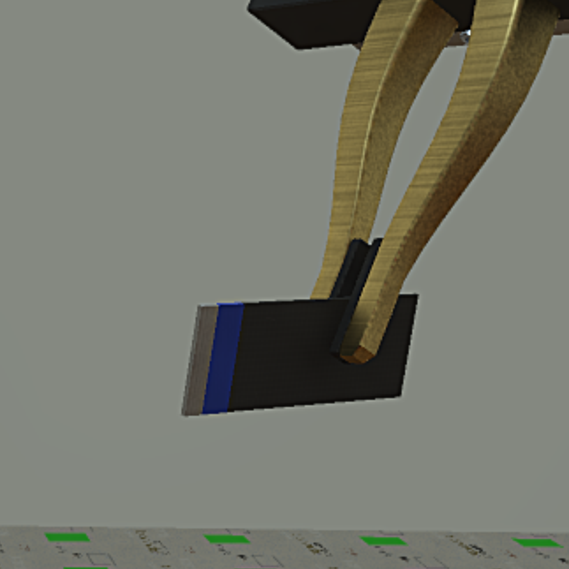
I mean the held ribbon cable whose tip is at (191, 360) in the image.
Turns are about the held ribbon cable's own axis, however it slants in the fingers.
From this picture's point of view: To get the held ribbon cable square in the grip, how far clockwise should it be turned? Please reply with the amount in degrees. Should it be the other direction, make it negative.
-16.3
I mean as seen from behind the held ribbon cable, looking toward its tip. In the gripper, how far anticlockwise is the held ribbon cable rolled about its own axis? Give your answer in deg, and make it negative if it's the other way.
16.3
